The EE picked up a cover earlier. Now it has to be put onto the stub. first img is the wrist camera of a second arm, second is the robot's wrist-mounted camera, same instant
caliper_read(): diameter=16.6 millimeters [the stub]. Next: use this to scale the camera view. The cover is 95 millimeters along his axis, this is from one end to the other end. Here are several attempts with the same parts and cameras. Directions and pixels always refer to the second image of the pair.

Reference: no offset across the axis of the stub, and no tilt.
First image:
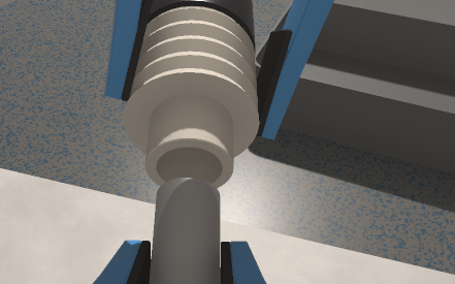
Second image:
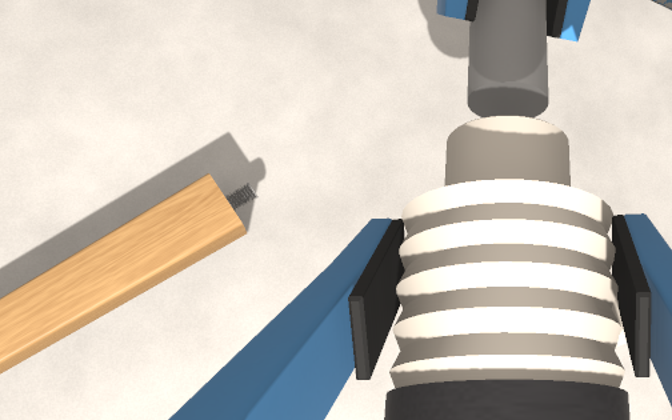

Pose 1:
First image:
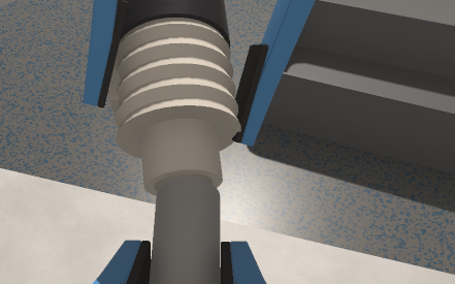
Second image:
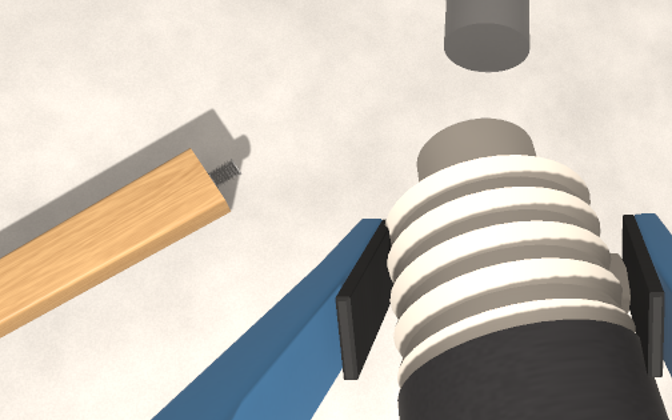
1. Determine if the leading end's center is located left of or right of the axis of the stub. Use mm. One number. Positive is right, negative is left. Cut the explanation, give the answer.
-1.7
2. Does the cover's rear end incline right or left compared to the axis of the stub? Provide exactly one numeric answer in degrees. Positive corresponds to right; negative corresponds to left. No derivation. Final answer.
11
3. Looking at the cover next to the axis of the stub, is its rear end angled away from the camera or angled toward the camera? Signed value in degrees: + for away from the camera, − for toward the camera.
-15
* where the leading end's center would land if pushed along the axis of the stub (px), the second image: (477, 91)

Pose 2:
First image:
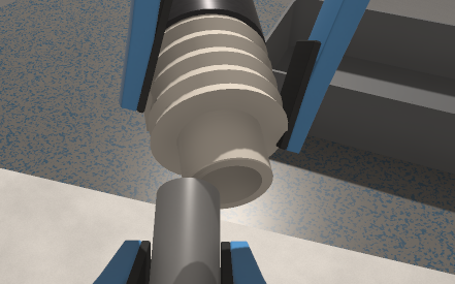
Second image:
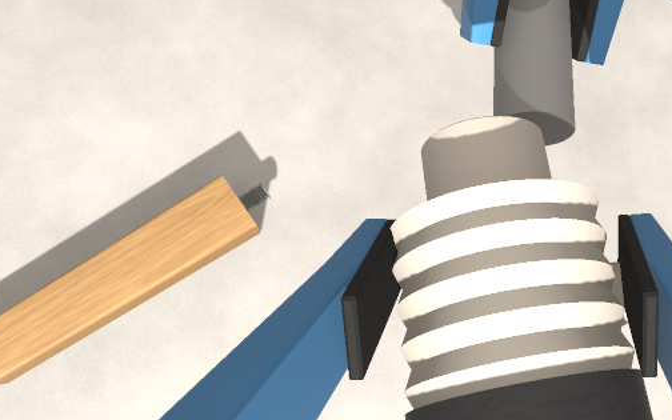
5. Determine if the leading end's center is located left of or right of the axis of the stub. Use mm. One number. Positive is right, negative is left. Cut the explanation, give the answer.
-10.4
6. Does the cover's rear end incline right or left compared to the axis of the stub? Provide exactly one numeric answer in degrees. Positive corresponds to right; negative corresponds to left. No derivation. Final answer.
10
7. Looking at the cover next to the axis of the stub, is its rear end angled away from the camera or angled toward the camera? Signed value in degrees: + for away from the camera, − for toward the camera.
-1
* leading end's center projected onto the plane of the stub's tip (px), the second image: (482, 124)

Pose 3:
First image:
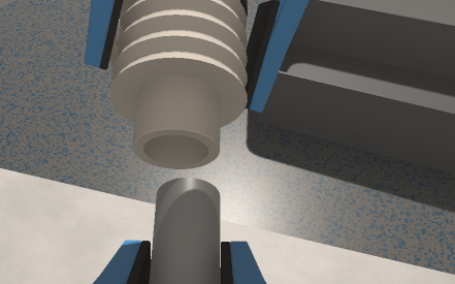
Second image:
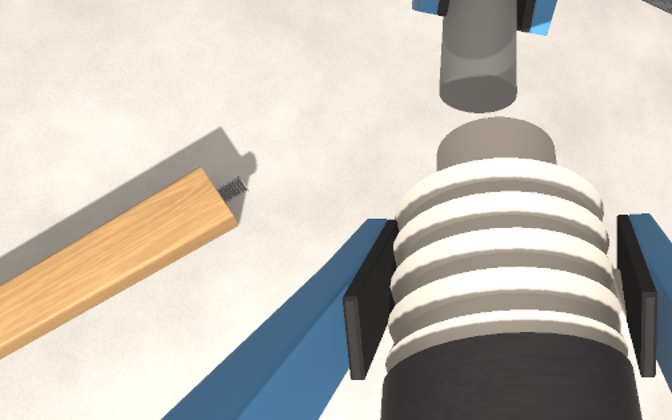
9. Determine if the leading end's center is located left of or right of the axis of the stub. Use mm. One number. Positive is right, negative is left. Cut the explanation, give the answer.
4.0
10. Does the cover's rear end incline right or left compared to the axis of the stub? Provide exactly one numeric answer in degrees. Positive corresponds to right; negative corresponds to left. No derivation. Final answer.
3
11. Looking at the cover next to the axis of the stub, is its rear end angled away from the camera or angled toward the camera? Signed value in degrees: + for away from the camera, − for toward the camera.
-13
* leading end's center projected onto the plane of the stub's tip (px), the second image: (496, 93)

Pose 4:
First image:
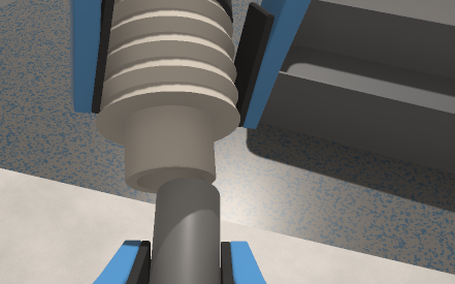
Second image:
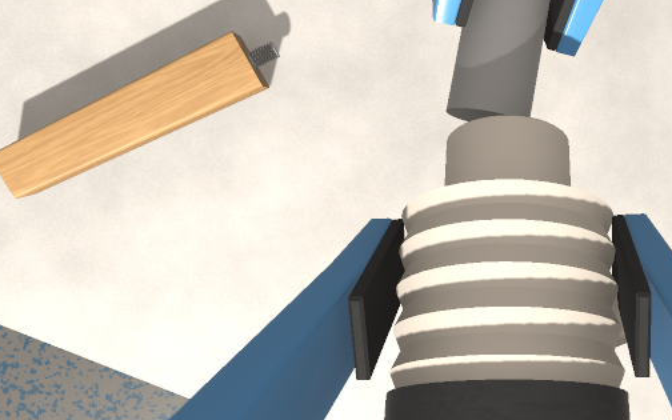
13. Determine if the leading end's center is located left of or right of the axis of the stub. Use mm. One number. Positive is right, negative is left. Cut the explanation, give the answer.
4.8
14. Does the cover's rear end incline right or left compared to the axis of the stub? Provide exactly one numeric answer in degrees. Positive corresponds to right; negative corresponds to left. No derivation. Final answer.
8
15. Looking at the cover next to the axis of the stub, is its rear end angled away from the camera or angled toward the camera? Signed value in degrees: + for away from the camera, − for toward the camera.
-19
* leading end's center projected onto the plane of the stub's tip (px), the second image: (511, 123)

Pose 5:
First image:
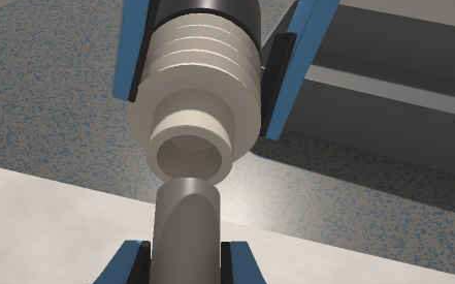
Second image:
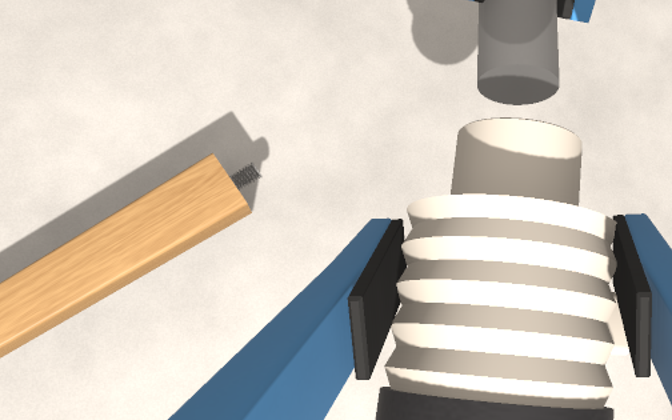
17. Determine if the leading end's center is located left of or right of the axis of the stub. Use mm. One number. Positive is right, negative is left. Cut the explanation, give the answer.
0.2
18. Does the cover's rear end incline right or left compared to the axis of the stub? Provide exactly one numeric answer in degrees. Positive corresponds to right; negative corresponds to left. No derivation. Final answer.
-5
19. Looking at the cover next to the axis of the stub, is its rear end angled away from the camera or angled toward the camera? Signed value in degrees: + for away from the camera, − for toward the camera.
6
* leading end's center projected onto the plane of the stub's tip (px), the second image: (519, 85)
